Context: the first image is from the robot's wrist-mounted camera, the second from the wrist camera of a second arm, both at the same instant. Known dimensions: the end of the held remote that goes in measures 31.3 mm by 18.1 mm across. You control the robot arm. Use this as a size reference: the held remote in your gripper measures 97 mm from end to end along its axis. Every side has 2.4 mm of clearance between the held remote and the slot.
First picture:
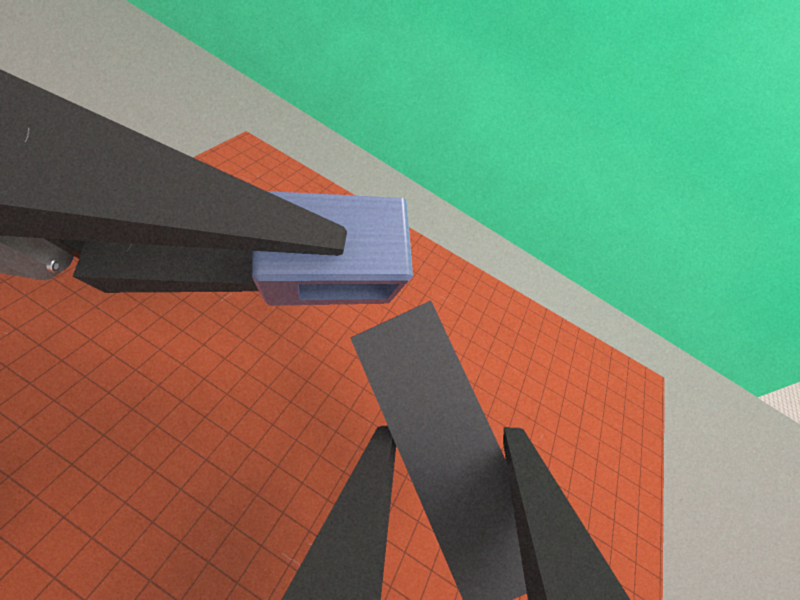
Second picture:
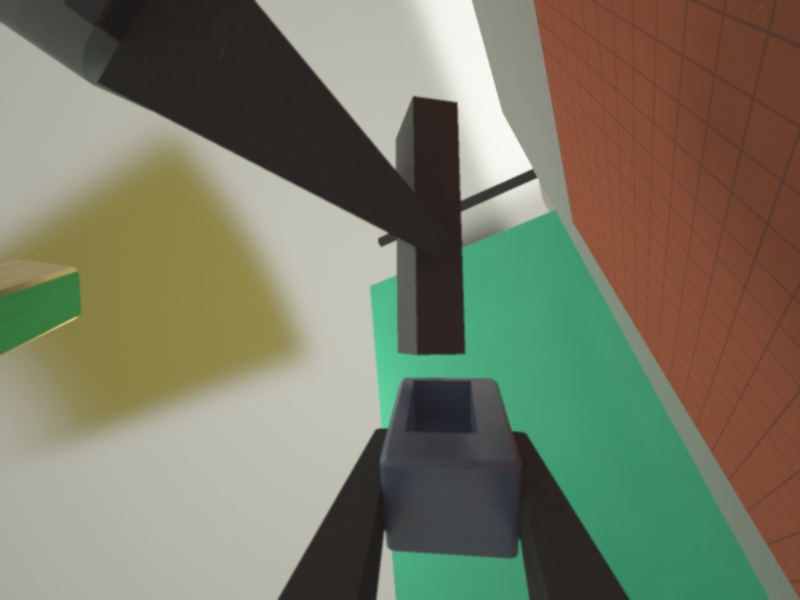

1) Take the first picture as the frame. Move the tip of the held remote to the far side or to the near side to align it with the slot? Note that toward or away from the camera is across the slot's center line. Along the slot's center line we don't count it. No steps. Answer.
Far side

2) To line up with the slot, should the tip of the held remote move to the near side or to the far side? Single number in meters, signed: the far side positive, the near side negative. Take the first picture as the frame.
0.0023

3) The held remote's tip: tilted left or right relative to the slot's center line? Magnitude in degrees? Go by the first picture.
20° left

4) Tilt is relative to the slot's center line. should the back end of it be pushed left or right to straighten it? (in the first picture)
left

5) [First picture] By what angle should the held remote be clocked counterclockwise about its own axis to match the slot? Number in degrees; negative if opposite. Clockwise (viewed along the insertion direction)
-20

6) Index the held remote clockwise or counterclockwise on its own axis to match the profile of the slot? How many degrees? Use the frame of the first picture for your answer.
20° clockwise

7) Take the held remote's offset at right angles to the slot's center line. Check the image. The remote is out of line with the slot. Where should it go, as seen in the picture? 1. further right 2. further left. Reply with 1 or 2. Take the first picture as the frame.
2

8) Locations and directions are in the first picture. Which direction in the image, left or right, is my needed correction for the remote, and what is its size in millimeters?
Left, 16.7 mm

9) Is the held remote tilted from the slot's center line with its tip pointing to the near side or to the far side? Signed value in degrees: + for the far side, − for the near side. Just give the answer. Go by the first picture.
-3

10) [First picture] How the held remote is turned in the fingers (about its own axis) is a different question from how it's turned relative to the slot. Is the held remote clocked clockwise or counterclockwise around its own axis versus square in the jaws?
Clockwise
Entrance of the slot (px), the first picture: (347, 292)
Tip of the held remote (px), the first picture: (393, 320)
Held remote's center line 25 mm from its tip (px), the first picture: (421, 382)
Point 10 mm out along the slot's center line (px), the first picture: (348, 317)
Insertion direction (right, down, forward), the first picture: [-0.07, -0.97, 0.23]
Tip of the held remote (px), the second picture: (428, 353)
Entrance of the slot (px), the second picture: (441, 403)
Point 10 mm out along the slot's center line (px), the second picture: (441, 377)
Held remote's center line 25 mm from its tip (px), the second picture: (427, 290)
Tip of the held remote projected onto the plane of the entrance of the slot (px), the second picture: (429, 382)
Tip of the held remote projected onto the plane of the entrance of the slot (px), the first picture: (391, 288)
